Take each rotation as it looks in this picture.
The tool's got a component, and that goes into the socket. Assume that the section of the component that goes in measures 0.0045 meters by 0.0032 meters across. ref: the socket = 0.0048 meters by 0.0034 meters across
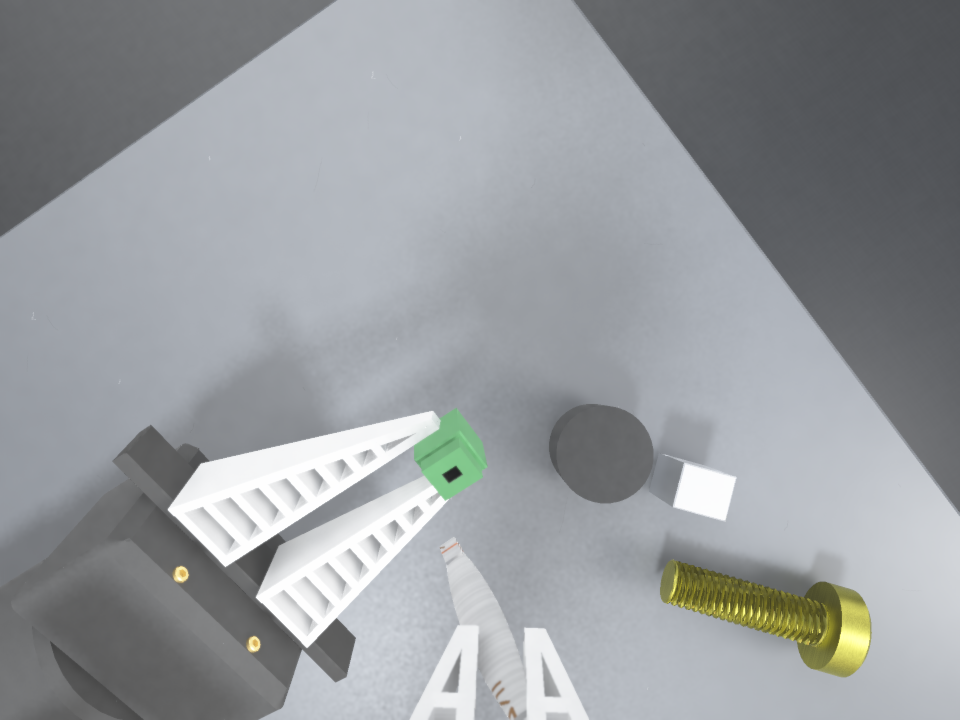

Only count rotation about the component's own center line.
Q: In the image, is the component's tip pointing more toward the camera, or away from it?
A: away
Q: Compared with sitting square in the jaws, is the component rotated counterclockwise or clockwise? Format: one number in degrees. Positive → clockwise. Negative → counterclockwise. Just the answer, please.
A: -32
